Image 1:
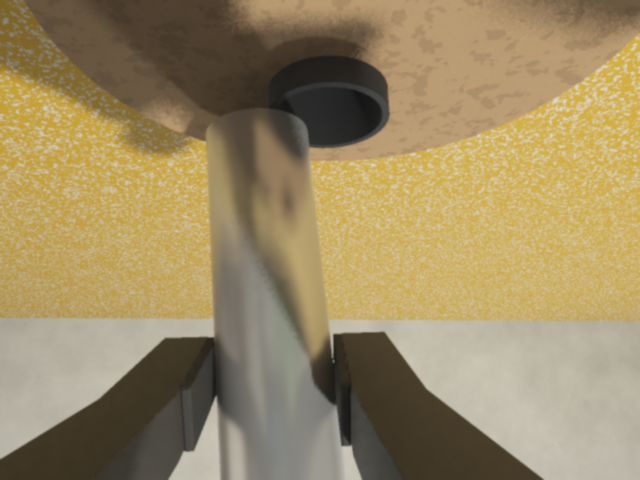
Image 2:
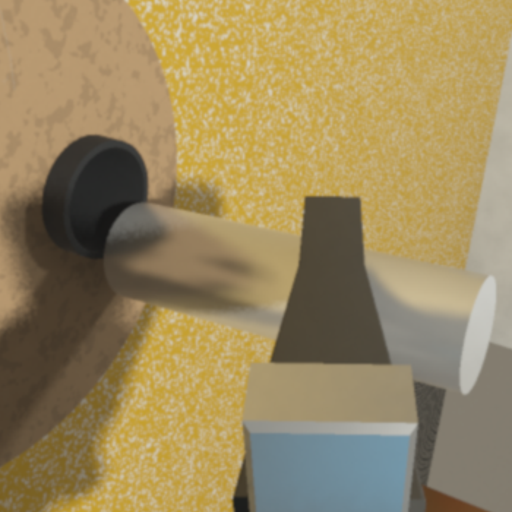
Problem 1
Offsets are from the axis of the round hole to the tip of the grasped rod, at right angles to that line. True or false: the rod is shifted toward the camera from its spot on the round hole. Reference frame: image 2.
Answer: False
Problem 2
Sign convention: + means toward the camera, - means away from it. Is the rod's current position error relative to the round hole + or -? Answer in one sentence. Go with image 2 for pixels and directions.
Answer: The error is -.
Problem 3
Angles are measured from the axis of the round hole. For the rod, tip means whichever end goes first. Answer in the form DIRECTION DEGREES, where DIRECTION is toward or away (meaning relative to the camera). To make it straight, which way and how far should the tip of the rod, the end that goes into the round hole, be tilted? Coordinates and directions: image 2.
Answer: toward 3
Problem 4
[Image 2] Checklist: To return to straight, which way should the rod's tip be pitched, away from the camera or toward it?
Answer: The tip should be pitched 3° toward the camera.
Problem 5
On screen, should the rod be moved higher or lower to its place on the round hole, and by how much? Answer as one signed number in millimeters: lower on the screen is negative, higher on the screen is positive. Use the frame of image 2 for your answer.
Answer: +7 mm
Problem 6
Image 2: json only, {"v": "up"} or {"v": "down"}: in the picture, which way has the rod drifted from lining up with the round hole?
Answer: {"v": "down"}
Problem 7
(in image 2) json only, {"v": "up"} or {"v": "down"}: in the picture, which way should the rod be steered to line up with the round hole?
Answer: {"v": "up"}
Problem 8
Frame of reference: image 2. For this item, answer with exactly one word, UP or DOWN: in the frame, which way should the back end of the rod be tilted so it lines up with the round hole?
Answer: DOWN
